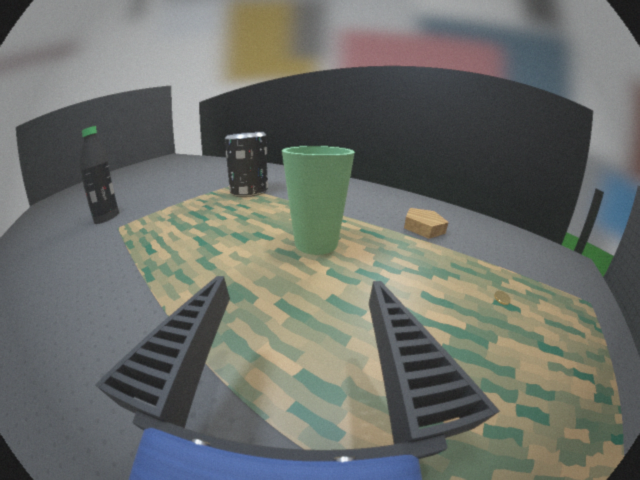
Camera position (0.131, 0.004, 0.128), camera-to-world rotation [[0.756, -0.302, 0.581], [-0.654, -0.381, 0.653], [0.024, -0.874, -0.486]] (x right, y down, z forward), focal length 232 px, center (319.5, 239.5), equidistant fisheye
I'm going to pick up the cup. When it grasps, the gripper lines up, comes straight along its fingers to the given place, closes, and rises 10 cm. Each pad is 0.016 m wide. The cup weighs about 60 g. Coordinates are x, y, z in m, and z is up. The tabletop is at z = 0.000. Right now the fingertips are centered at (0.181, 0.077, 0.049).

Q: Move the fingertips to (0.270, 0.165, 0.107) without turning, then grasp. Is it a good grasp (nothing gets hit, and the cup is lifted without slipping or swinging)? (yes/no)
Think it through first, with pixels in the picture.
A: Open fingertips: (278, 145) and (360, 146)
Their height above the table: 0.107 m
Way in: clear.
The fingers overlap it by 0.024 m from their tips.
Width at the pads: 0.063 m
Once gripped, the pads press on it about 20° from head-on.
Weight: about 60 g
Center of mass: (317, 201)
The pads can hold that.
Answer: yes

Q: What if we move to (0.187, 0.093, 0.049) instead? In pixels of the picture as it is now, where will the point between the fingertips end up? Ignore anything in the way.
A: (288, 272)

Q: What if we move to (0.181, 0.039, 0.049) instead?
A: (351, 337)

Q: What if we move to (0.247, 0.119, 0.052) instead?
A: (333, 224)

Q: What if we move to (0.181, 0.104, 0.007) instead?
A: (276, 316)
